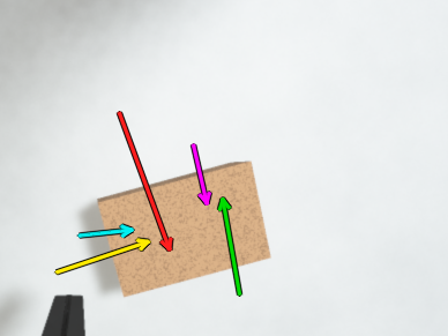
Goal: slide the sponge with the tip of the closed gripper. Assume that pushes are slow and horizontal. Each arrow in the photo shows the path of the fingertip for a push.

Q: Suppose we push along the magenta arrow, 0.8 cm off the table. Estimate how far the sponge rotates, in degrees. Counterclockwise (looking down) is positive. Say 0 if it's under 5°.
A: -26
